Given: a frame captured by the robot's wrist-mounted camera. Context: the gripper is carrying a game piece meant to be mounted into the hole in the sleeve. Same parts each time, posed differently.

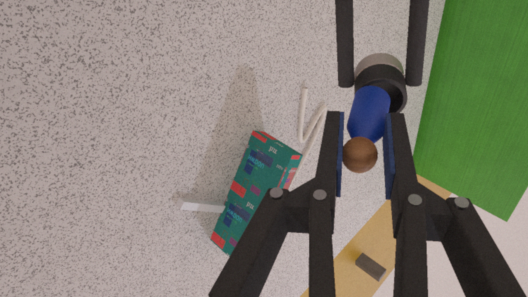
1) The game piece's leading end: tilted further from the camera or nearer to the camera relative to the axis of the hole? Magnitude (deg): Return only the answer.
nearer, 3°

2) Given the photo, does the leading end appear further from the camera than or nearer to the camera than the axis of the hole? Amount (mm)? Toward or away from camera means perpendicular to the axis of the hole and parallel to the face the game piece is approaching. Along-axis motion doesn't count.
nearer, 4.1 mm

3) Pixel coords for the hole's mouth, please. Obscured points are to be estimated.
[380, 100]

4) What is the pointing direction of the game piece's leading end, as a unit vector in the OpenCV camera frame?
[0.25, -0.76, 0.60]

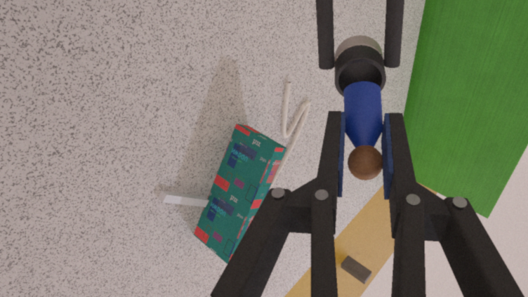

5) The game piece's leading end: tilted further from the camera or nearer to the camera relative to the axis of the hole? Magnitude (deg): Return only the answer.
nearer, 25°

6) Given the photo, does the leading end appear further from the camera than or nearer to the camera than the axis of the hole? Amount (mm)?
nearer, 5.1 mm

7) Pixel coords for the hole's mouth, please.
[360, 81]

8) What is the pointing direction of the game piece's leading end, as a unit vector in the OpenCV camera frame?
[0.00, -0.95, 0.32]

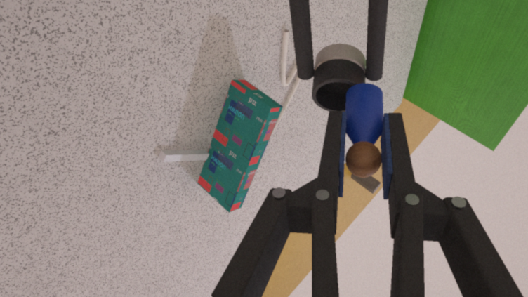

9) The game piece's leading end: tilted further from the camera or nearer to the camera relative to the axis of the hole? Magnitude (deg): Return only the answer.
0°

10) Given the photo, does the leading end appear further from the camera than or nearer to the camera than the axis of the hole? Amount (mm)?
nearer, 3.0 mm

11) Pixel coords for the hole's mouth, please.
[338, 97]

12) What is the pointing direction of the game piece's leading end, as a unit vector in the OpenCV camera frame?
[0.09, -0.87, 0.49]

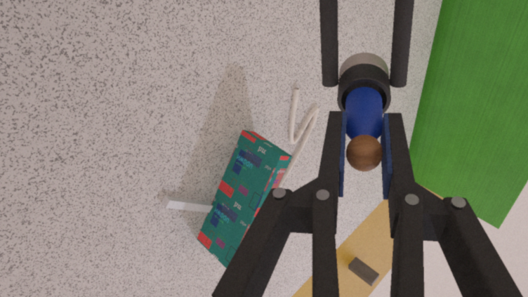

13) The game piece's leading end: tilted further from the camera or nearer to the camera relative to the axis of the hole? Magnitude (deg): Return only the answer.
0°

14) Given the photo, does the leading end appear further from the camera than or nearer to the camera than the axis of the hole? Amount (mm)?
0.0 mm

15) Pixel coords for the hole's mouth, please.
[363, 100]

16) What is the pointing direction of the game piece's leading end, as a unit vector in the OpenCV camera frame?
[0.09, -0.72, 0.69]

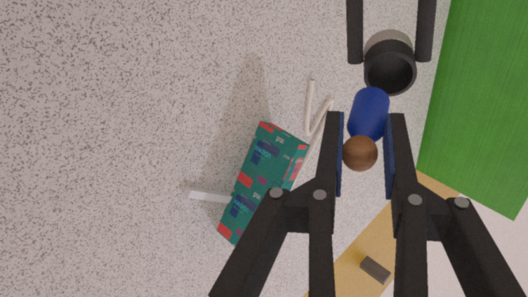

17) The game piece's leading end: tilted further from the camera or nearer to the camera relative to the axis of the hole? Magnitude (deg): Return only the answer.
0°

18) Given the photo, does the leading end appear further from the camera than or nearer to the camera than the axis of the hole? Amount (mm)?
further, 4.2 mm

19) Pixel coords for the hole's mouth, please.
[390, 75]

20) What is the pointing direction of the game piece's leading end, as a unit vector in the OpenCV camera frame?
[0.26, -0.72, 0.64]

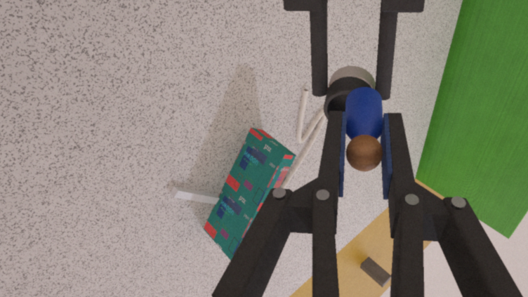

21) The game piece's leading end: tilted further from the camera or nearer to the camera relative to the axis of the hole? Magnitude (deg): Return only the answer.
further, 1°

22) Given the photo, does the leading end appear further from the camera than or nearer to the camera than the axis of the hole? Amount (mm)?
nearer, 12.2 mm

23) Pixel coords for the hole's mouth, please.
[347, 111]

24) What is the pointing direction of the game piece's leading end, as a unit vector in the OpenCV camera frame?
[0.09, -0.72, 0.69]

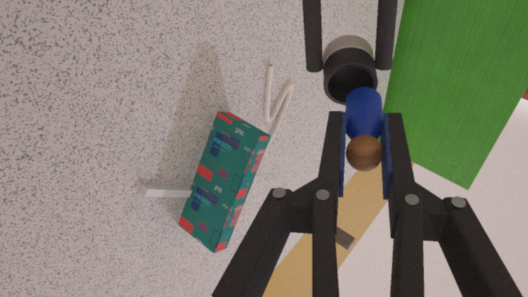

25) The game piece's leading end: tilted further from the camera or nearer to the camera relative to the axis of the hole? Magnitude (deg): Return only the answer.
further, 6°

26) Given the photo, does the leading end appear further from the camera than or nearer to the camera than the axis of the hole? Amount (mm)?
further, 7.5 mm

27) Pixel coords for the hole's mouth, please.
[350, 86]

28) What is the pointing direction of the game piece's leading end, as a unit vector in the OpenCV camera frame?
[0.09, -0.72, 0.69]

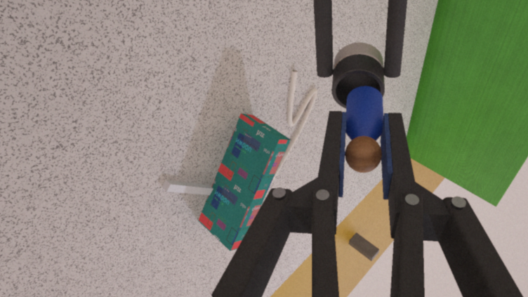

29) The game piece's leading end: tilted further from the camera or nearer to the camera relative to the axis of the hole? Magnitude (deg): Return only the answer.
further, 1°

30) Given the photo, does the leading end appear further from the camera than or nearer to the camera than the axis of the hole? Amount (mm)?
further, 1.1 mm

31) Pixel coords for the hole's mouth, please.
[357, 91]

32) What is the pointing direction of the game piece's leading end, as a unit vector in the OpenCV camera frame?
[0.11, -0.75, 0.65]
